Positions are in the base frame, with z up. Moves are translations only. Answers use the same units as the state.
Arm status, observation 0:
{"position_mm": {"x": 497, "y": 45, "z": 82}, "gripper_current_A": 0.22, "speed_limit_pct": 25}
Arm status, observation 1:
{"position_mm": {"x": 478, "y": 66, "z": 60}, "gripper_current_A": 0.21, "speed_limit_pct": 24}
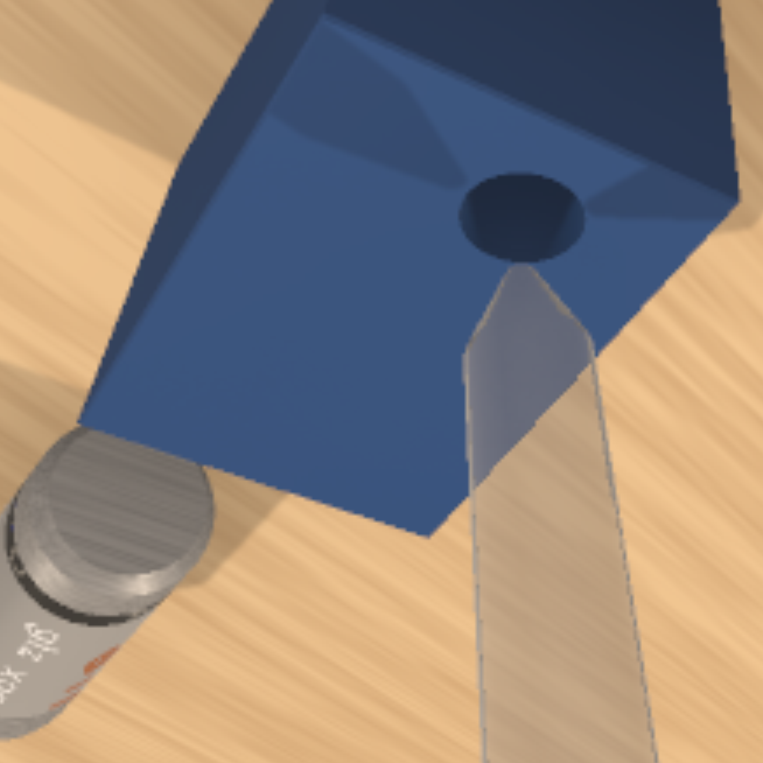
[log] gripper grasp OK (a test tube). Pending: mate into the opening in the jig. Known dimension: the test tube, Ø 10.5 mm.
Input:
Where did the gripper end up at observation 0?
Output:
{"x": 497, "y": 45, "z": 82}
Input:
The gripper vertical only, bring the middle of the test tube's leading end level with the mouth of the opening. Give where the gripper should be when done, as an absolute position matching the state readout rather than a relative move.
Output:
{"x": 478, "y": 66, "z": 54}
